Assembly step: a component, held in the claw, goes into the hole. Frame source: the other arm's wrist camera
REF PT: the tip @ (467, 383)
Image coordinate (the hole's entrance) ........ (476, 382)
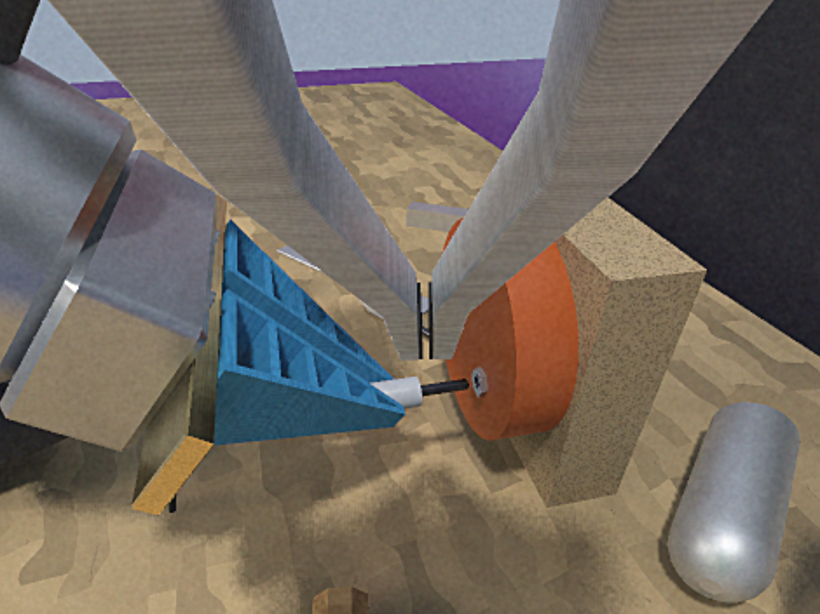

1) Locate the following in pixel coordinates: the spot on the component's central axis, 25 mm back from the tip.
(398, 394)
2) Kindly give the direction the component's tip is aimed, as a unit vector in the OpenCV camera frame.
[0.97, -0.13, 0.19]
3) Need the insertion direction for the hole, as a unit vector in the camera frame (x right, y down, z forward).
[0.97, -0.13, 0.19]
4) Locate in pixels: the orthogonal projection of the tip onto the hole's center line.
(467, 383)
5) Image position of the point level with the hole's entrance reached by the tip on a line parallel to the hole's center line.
(476, 382)
